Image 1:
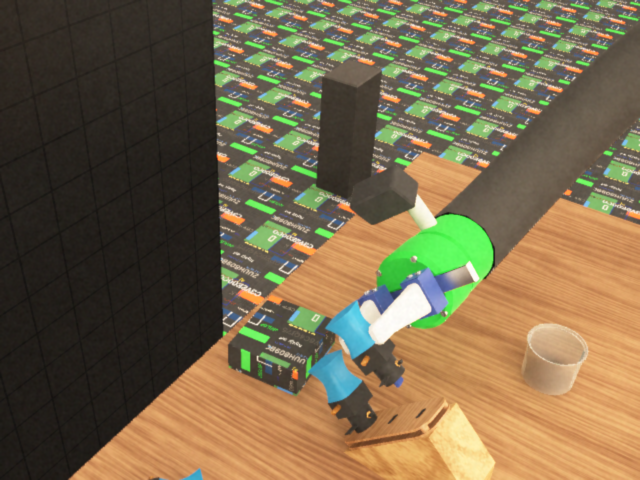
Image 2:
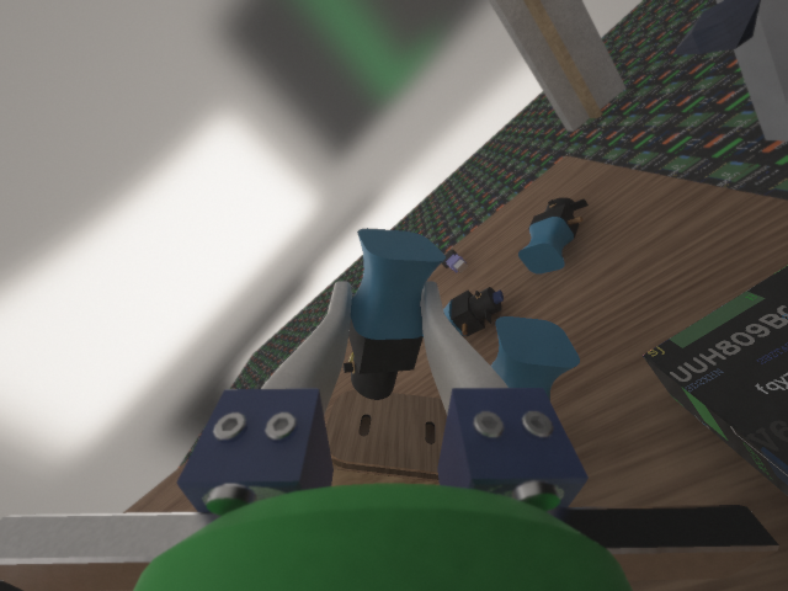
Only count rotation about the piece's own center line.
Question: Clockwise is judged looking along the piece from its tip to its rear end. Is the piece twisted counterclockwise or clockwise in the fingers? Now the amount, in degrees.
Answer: 16° clockwise
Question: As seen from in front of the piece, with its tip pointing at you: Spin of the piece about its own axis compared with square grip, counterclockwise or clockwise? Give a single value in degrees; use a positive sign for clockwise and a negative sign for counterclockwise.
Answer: +16
